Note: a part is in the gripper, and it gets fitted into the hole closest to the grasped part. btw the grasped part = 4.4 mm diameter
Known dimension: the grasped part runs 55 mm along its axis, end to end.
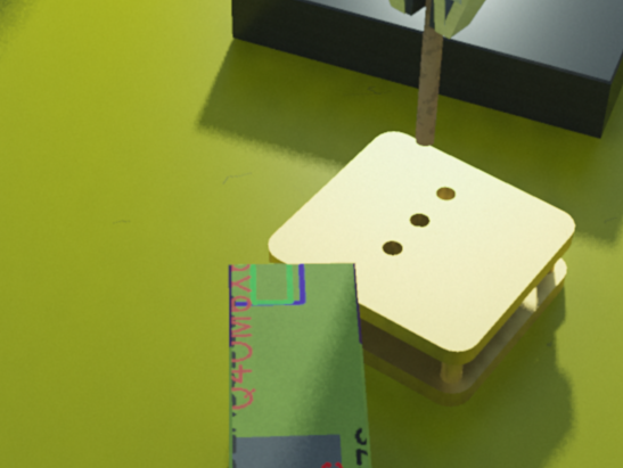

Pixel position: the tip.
(424, 141)

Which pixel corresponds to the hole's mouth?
(419, 220)

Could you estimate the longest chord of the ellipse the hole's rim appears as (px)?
21

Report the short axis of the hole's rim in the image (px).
15

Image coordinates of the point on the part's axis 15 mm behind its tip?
(428, 88)

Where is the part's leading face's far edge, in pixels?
(425, 135)

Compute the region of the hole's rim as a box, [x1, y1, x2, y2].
[409, 212, 430, 227]

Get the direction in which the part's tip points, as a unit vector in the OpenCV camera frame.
[-0.07, 0.74, 0.67]

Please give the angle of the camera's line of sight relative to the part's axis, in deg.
53

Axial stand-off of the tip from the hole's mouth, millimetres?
22.9 mm

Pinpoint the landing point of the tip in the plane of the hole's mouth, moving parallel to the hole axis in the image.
(418, 211)

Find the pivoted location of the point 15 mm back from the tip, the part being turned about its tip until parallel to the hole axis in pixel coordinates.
(428, 91)

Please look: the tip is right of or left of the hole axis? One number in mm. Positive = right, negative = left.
-0.5

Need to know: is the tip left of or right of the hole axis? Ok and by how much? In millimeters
0.5 mm left

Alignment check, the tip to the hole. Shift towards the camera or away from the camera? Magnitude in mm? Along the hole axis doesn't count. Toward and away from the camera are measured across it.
2.9 mm towards

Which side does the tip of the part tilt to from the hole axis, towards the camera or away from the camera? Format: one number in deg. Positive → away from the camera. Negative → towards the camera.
-4
